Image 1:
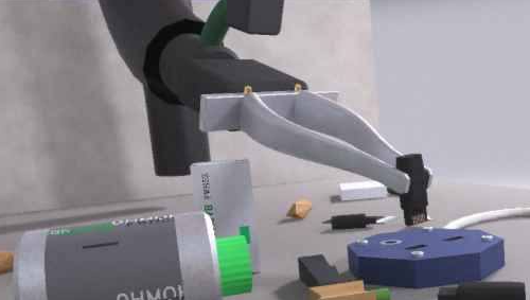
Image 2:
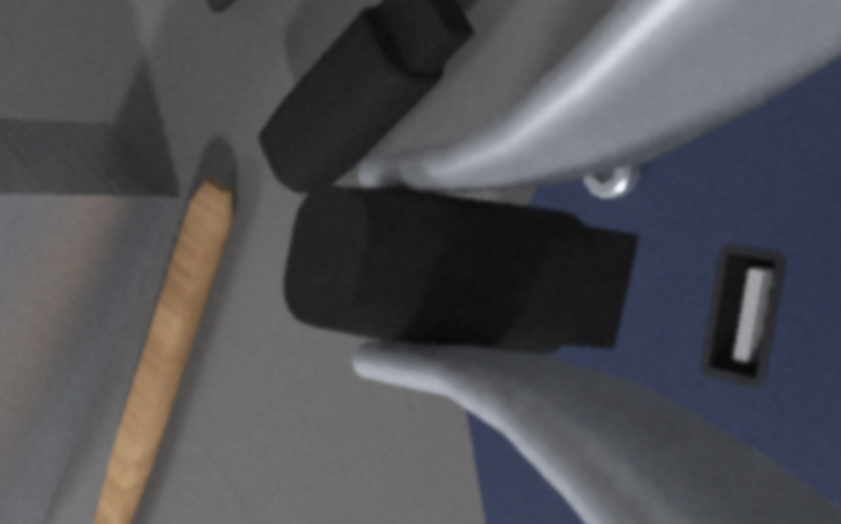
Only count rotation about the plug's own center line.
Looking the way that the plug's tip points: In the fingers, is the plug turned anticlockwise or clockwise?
Clockwise

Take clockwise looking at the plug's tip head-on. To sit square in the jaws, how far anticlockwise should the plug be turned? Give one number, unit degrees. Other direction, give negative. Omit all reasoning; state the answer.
-9

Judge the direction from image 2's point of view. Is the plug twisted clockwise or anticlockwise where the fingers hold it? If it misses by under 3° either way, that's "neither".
Clockwise

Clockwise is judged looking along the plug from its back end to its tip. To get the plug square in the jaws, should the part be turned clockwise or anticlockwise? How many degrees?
9° anticlockwise
